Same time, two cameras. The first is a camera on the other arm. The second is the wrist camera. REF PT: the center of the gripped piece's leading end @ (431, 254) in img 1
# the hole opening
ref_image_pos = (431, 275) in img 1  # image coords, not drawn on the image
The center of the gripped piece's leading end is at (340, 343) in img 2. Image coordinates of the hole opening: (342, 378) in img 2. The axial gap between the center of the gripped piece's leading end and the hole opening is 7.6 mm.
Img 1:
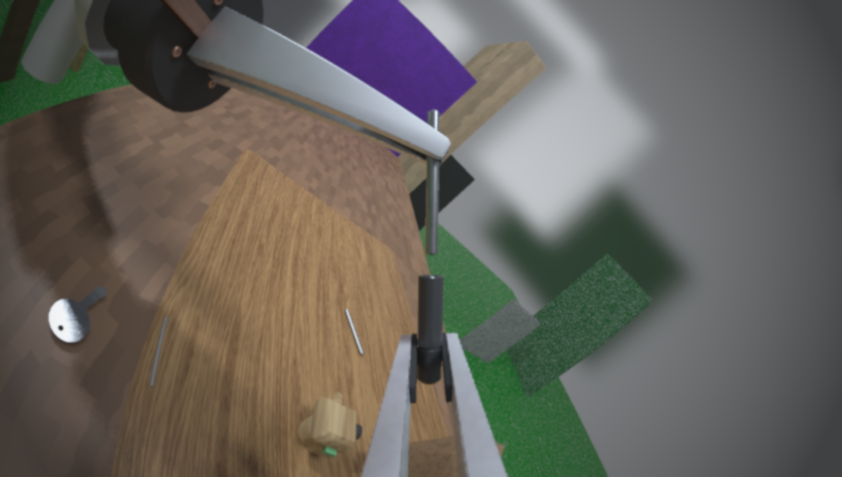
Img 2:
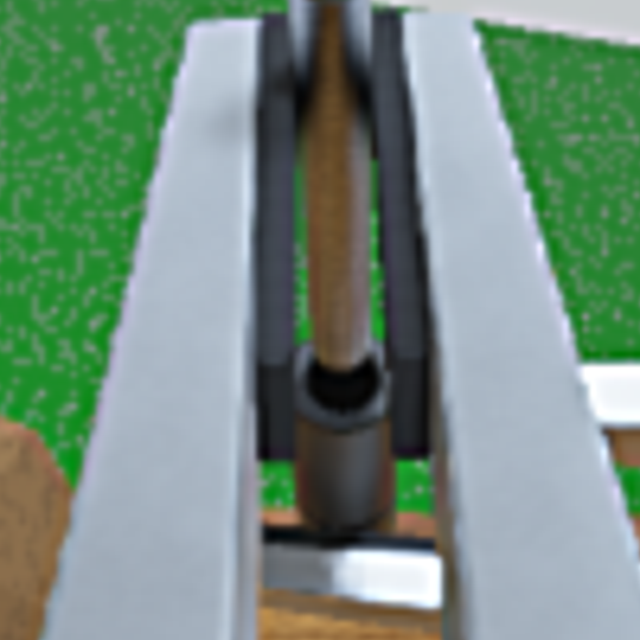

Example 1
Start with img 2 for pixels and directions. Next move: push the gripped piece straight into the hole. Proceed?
Yes. It's lined up and straight, so slide it straight in.
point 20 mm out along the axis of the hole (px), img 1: (431, 220)
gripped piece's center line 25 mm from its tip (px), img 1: (432, 185)
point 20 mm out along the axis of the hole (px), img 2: (338, 277)
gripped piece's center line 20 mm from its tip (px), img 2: (337, 232)
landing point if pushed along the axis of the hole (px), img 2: (342, 378)
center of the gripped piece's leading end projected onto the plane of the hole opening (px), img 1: (431, 275)
